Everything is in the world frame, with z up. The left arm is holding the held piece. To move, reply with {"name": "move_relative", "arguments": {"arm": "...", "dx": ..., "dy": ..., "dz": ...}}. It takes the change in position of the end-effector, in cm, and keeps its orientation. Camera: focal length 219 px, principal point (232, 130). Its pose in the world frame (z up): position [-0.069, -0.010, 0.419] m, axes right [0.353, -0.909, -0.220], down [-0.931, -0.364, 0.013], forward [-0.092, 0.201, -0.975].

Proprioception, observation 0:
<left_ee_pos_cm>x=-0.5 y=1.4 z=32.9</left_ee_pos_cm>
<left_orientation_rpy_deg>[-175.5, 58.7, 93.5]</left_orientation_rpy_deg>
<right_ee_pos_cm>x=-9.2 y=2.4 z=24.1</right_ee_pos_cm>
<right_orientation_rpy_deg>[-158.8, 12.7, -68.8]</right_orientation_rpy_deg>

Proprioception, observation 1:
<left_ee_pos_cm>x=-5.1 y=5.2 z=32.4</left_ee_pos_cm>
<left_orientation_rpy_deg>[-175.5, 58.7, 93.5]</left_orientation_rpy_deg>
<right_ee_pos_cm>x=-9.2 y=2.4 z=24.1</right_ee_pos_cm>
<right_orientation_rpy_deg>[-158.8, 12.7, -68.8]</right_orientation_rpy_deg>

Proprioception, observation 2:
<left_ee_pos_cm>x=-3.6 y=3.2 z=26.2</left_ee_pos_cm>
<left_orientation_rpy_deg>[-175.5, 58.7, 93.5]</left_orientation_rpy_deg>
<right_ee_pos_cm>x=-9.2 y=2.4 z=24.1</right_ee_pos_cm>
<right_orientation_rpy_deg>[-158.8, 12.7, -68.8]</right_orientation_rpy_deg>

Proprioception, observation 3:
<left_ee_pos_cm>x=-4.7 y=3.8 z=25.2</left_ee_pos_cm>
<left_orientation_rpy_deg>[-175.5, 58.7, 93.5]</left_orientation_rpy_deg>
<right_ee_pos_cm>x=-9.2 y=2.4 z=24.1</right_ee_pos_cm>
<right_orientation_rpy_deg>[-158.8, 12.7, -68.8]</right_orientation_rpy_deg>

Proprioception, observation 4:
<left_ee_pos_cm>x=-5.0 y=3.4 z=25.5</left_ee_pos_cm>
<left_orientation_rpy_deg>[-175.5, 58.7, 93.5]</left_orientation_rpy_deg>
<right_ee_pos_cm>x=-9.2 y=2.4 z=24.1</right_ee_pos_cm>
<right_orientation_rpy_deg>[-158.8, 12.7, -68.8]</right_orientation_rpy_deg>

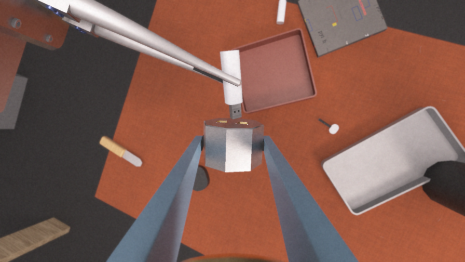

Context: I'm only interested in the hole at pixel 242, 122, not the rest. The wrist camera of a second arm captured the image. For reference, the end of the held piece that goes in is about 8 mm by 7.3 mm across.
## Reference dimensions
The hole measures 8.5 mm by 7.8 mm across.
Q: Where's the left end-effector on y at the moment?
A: 3.4
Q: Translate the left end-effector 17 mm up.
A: {"name": "move_relative", "arguments": {"arm": "left", "dx": 0.0, "dy": 0.0, "dz": 1.7}}
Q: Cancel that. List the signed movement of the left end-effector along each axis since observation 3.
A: x=-0.3 y=-0.4 z=0.3
